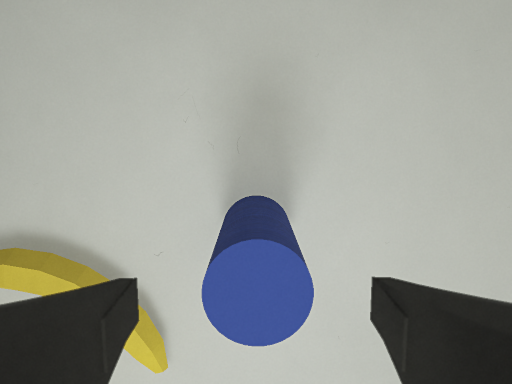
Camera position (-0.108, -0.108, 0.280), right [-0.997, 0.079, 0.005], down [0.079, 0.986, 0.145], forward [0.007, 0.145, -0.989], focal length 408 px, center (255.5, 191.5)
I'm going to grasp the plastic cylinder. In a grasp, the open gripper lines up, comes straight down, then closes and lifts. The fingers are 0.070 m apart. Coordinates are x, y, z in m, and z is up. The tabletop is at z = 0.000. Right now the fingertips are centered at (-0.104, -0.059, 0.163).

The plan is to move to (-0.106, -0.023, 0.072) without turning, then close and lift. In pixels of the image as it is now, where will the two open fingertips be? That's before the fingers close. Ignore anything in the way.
(196, 292) and (327, 292)

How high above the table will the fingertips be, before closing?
0.072 m

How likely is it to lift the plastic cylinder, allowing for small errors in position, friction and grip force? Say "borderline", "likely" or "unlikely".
likely
